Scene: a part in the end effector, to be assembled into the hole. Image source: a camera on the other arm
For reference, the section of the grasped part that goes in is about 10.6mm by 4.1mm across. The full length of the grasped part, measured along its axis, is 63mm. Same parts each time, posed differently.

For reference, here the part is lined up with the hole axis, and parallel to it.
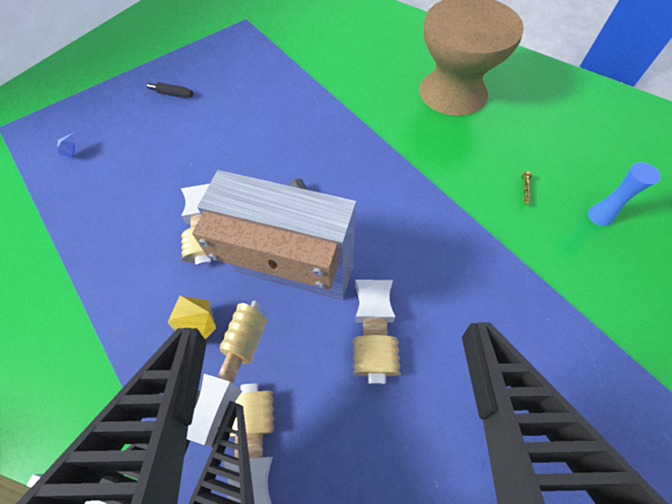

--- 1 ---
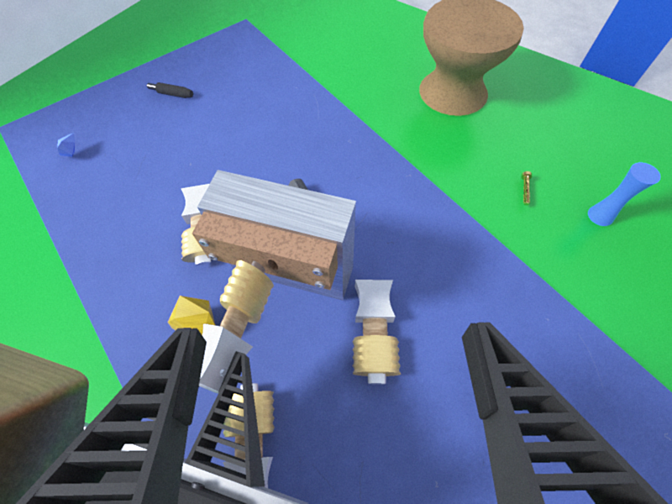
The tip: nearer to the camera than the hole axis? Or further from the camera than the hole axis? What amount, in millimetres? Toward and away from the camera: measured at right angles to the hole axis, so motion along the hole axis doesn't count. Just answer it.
2.9 mm further

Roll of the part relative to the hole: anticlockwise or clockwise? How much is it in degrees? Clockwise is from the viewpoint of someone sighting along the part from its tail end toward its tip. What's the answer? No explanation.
23° anticlockwise

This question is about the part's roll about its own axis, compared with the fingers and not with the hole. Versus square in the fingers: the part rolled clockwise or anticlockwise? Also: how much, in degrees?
18° anticlockwise

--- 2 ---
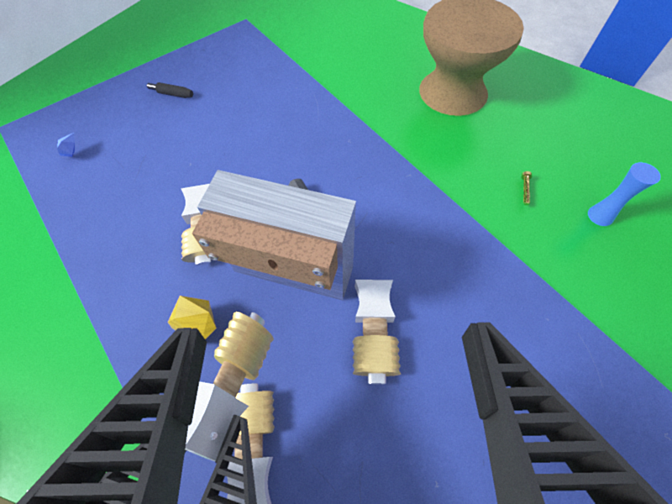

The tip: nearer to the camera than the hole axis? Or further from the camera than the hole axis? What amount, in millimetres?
4.1 mm further

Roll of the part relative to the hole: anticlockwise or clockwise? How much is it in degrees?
29° anticlockwise

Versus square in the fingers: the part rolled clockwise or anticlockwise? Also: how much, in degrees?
29° anticlockwise

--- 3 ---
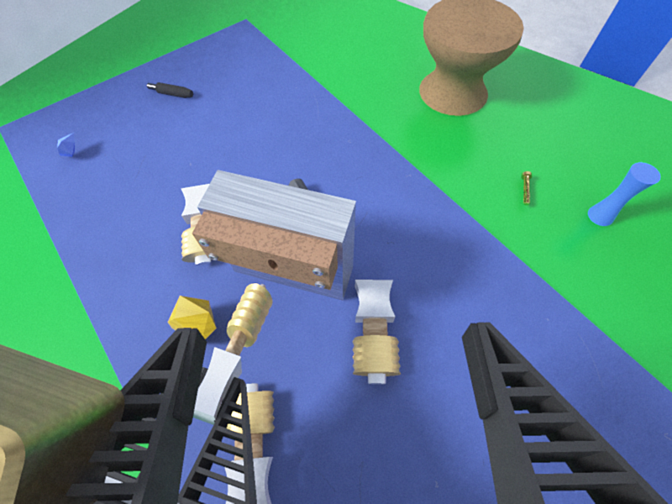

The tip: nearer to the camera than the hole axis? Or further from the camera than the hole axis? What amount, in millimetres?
0.4 mm nearer

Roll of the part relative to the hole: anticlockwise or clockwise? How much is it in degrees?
10° clockwise

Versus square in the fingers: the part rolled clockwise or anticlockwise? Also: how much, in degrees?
10° clockwise

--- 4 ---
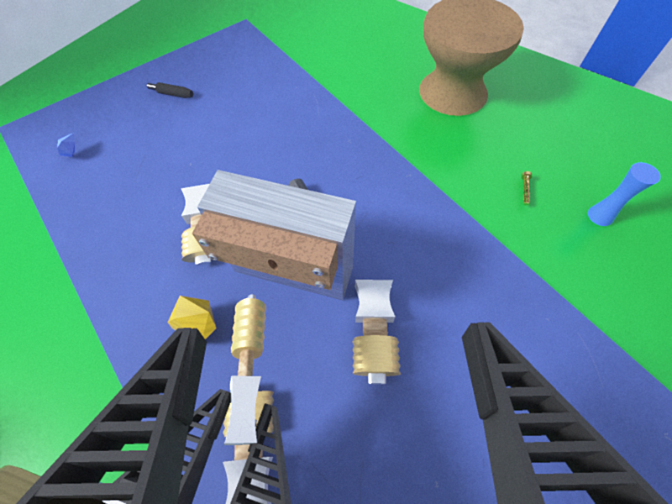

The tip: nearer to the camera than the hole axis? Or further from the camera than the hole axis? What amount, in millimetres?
3.8 mm nearer

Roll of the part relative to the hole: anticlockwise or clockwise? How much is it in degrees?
16° clockwise

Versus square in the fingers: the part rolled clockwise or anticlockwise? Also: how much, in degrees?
16° clockwise

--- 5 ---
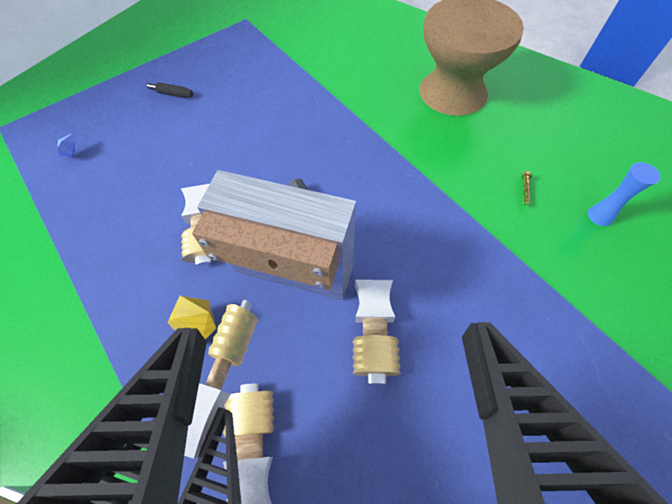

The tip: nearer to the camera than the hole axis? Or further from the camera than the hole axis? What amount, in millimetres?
10.8 mm nearer

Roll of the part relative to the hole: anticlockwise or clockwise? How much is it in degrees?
7° clockwise

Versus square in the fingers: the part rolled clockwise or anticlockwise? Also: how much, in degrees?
7° clockwise

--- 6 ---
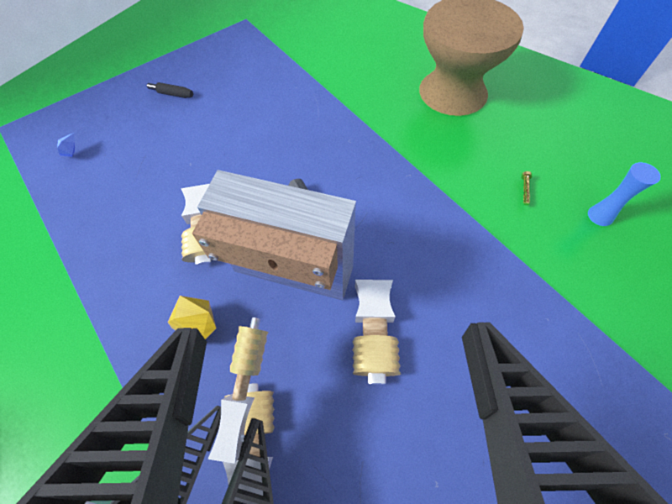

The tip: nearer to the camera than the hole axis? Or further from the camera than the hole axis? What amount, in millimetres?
8.2 mm further

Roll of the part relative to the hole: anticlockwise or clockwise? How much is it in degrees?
8° clockwise

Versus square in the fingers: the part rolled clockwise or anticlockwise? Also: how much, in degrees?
14° anticlockwise

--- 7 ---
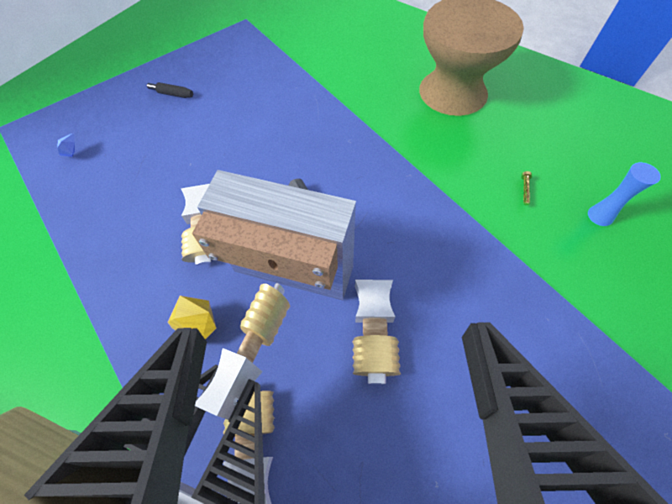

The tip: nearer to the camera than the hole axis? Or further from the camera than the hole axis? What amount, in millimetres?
3.5 mm nearer

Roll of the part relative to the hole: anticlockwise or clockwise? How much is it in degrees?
7° anticlockwise

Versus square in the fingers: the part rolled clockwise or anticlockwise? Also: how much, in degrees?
10° anticlockwise
